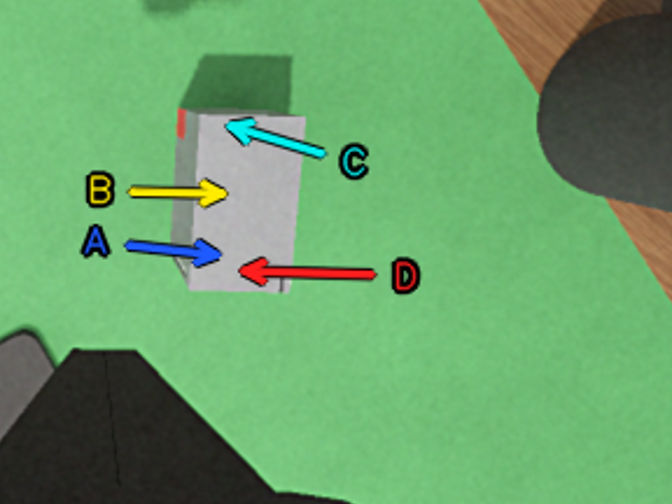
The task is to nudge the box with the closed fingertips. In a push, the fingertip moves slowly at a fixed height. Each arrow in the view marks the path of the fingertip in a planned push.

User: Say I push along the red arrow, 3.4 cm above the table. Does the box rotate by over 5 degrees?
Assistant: Yes
